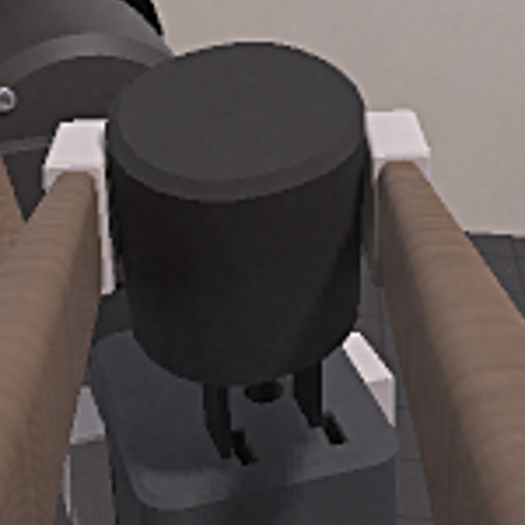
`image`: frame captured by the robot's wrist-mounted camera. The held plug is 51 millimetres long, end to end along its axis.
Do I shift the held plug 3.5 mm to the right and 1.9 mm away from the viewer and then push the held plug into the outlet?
No. Tilt the held plug's rear end 13° away from the viewer, pivoting on its tip. Twist it 5° clockwise, as seen from its rear end. Then make that move, and push it straight in.
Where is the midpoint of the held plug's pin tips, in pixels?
(249, 400)
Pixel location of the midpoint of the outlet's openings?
(275, 414)
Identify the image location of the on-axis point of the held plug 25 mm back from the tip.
(243, 270)
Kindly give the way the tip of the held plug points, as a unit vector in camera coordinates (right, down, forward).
[0.02, 0.74, 0.67]
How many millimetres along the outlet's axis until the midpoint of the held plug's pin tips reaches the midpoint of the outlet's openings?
4.2 mm
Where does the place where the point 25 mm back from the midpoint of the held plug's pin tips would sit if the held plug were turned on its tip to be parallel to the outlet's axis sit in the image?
(243, 242)
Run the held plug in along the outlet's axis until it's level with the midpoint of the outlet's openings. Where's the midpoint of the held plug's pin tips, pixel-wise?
(250, 424)
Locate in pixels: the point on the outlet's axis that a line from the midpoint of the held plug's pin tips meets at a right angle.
(274, 390)
